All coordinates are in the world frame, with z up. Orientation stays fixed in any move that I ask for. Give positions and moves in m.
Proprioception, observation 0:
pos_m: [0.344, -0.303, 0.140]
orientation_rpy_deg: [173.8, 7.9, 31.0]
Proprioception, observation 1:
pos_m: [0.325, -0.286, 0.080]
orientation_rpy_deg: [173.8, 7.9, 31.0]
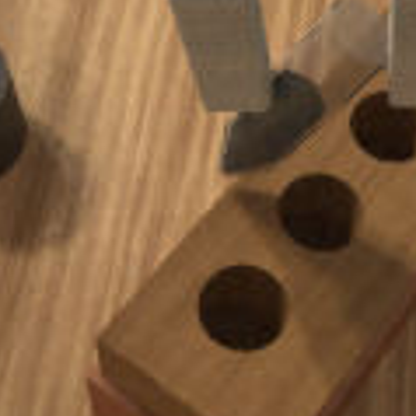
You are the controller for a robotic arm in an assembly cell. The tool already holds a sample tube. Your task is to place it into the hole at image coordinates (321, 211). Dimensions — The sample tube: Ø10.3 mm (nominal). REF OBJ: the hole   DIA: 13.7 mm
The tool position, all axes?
[0.325, -0.286, 0.080]
